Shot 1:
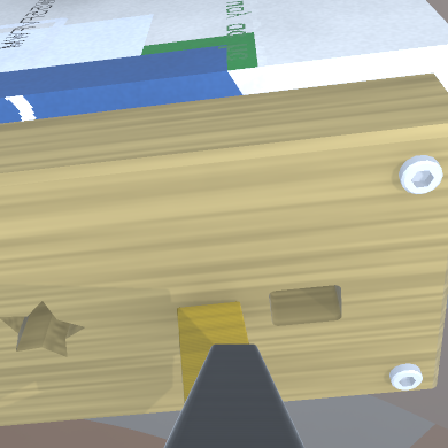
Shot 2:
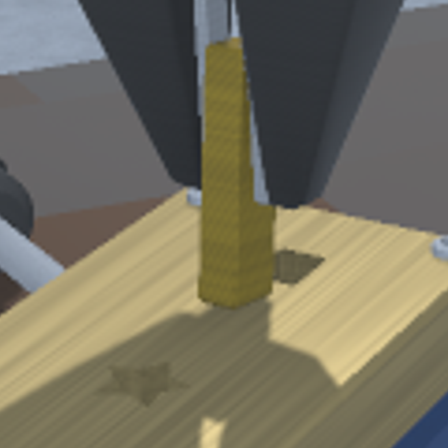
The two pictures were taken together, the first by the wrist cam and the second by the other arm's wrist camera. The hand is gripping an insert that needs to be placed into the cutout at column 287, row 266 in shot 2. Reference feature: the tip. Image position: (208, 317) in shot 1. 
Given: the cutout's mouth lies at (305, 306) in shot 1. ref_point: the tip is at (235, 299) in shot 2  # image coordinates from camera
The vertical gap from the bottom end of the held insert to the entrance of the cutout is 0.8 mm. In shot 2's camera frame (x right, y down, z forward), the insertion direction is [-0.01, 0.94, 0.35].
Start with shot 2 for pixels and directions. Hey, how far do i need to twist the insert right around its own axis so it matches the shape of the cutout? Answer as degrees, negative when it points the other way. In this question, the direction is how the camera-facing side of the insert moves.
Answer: 7
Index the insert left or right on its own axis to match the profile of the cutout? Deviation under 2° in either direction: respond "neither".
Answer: Right
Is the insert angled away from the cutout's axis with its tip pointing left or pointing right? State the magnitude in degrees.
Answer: 2° left
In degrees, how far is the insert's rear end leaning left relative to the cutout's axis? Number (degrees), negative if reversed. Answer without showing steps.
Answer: -2
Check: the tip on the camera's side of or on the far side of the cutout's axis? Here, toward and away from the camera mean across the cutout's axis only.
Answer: Camera's side
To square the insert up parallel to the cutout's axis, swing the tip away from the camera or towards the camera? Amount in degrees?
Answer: 8° away
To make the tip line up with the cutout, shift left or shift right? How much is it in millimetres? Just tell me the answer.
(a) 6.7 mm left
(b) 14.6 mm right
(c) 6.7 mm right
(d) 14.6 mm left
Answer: c
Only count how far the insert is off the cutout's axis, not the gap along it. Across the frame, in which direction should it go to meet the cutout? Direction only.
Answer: right
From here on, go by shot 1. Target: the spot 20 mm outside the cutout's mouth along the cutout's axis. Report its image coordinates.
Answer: (327, 444)
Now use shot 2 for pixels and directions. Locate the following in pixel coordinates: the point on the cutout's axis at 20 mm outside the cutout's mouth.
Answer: (288, 124)
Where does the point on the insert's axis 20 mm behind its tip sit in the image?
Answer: (240, 146)
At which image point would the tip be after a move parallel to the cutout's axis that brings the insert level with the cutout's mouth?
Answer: (235, 305)
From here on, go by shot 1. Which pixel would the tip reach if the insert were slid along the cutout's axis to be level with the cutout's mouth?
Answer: (208, 313)
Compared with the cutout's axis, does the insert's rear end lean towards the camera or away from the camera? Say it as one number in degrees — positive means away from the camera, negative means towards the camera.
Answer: -3
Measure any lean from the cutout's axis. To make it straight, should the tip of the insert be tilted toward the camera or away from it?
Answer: The tip should be tilted 3° toward the camera.
